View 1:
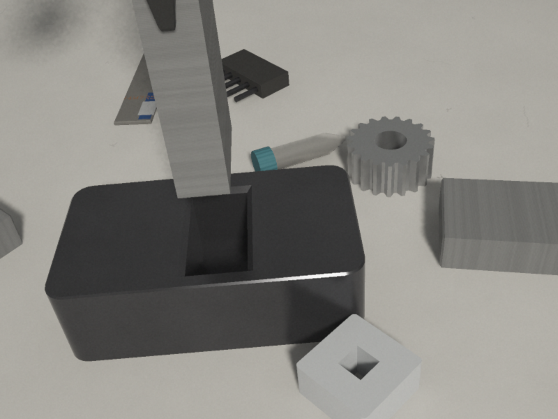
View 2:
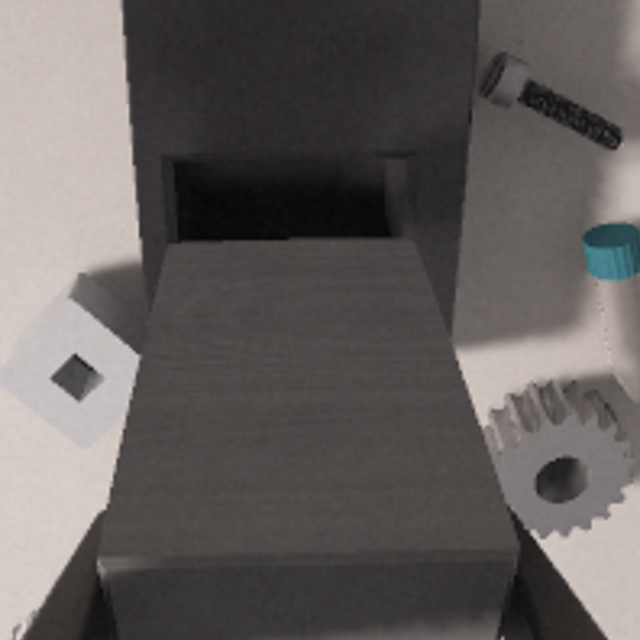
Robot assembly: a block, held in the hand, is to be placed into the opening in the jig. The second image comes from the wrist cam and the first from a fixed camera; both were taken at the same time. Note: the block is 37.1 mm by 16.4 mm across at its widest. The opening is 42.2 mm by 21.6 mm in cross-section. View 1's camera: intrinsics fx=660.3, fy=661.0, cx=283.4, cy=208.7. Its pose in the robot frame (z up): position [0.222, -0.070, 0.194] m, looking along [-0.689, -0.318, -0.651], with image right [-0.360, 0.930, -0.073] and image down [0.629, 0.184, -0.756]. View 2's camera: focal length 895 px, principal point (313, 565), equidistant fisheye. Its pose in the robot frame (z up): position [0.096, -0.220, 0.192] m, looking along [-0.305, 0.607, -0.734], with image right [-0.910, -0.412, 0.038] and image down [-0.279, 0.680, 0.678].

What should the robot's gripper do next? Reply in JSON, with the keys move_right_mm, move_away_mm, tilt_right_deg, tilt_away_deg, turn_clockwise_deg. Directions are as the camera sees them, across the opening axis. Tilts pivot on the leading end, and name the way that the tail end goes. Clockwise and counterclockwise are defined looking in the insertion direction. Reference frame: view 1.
{"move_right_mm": -0.6, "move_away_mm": 0.4, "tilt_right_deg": 0, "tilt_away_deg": 0, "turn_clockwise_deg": 0}
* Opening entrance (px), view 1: (217, 227)
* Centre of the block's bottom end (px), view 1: (206, 162)
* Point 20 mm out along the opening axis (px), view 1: (209, 184)
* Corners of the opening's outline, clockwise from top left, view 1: (191, 193), (246, 188), (247, 266), (183, 272)
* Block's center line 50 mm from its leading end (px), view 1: (180, 20)
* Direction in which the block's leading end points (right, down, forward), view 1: [0.08, 0.76, 0.65]
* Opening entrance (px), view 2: (290, 216)
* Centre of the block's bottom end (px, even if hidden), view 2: (291, 286)
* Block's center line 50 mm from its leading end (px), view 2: (302, 480)
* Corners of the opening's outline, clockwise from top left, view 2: (172, 164), (408, 162), (401, 268), (179, 272)
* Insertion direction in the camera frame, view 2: [-0.04, -0.68, 0.73]
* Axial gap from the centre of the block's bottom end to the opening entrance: 29.6 mm
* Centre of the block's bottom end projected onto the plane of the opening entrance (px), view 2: (288, 219)
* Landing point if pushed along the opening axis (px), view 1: (219, 228)
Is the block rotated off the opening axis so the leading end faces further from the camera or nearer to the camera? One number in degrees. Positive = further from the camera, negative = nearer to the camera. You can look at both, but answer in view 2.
0.1
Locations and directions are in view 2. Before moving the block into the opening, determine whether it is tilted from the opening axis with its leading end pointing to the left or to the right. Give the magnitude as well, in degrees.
Left, 0.3°
